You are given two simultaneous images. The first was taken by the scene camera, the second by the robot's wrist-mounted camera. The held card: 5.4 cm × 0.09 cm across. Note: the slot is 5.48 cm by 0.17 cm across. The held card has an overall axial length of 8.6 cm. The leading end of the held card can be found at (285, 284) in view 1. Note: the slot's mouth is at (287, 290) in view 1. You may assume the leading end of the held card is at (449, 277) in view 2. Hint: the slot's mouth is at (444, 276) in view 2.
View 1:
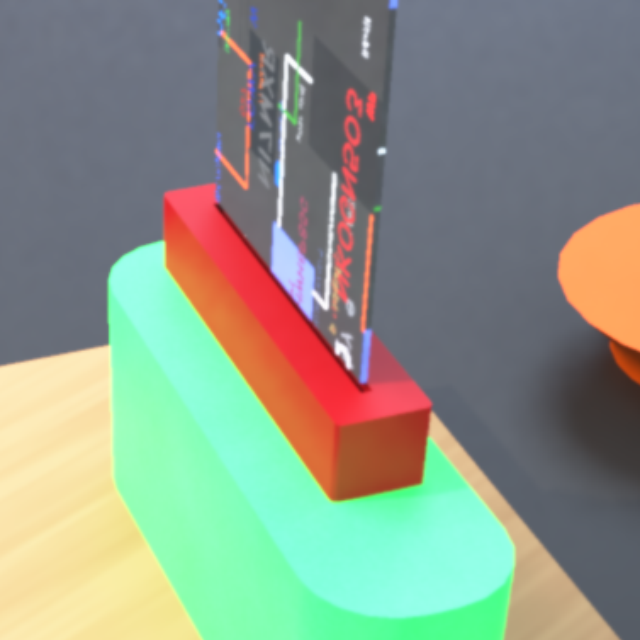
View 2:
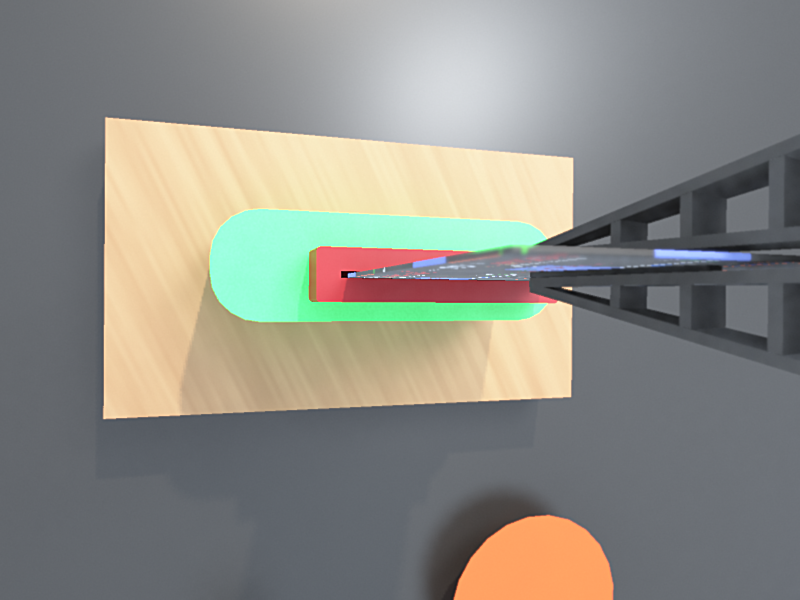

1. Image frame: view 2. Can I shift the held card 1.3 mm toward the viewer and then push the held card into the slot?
Yes. It's already straight, so go ahead.
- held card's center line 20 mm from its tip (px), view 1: (291, 155)
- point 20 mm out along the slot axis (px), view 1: (293, 161)
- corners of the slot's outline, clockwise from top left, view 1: (214, 205), (224, 204), (370, 388), (358, 390)
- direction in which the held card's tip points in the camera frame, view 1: [0.02, 0.77, 0.64]
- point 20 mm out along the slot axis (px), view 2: (477, 273)
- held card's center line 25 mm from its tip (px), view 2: (492, 273)
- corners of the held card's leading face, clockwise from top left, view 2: (353, 273), (537, 277), (537, 280), (353, 277)
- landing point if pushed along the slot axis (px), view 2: (449, 277)
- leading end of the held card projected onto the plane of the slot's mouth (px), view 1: (285, 285)
